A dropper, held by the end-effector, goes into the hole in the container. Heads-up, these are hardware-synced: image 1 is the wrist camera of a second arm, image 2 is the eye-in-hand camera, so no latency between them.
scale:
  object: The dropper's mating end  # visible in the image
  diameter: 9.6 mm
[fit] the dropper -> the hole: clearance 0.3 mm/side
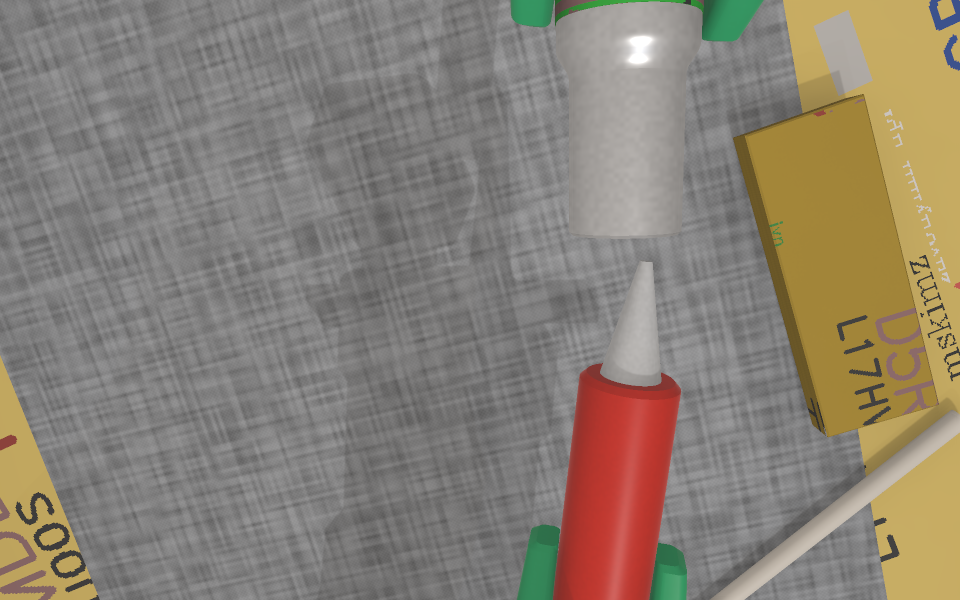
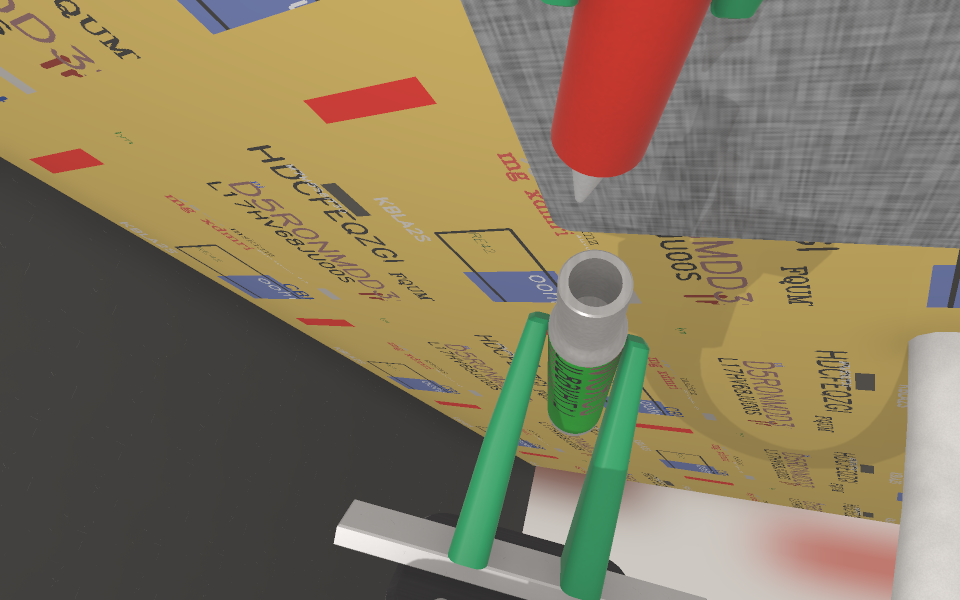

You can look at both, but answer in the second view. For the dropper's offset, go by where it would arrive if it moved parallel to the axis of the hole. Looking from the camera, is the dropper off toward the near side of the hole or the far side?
Far side
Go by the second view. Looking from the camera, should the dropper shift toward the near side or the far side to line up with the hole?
Near side
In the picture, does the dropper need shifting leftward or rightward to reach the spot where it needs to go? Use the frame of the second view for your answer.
It needs shifting rightward.
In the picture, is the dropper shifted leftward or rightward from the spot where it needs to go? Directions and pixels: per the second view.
It's shifted leftward.
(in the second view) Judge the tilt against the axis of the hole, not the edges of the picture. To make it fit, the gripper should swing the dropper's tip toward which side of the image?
Right
